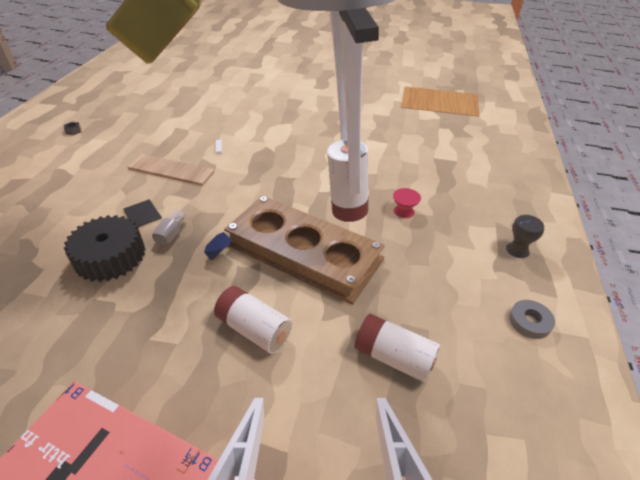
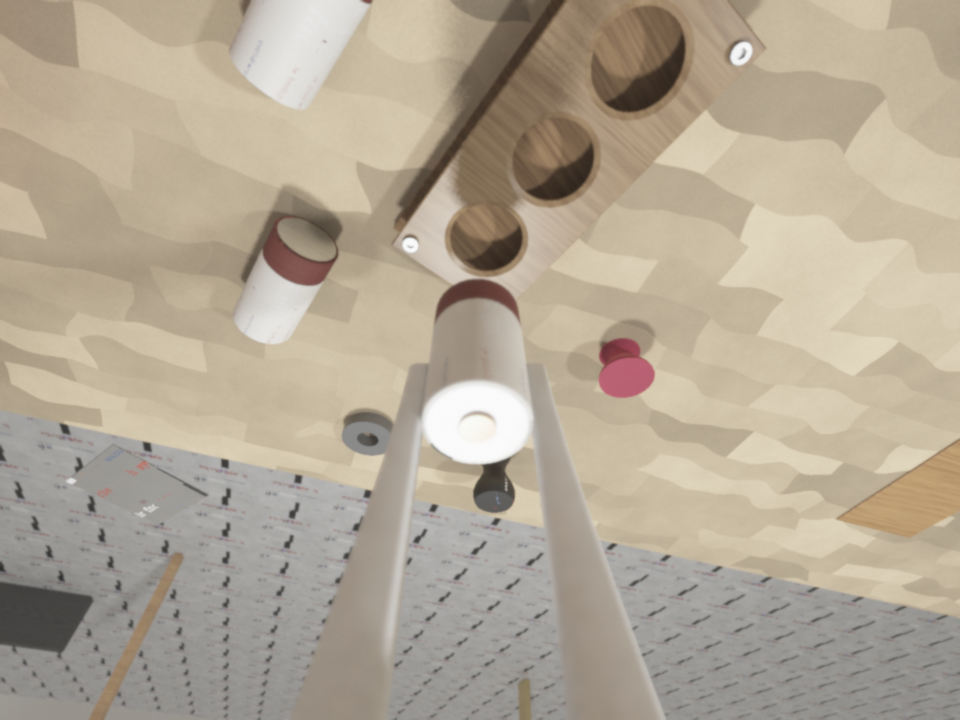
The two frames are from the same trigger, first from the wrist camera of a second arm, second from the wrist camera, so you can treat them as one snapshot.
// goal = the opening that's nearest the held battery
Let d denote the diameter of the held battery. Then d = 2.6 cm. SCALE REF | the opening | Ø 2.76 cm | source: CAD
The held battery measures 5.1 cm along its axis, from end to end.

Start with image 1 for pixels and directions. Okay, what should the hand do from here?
Swing the held battery's rear end 6° to the right, pivoting on its tip. Move the held battery 2.6 mm to the left and 1.5 mm further from the camera. Then slide it straight in.
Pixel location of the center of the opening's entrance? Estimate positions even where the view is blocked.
(343, 253)
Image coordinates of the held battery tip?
(350, 210)
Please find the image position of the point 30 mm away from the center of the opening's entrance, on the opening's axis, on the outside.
(345, 224)
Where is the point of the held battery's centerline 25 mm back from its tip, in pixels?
(348, 181)
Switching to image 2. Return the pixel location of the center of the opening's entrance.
(486, 241)
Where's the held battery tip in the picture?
(477, 315)
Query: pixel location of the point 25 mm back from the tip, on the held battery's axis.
(477, 362)
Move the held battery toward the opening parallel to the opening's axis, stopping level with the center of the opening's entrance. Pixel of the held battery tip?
(481, 246)
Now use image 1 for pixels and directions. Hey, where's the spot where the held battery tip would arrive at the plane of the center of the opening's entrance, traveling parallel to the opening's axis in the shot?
(346, 254)
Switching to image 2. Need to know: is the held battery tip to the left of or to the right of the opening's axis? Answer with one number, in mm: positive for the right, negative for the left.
-1.9
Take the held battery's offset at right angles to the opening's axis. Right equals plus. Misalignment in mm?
-1.9 mm
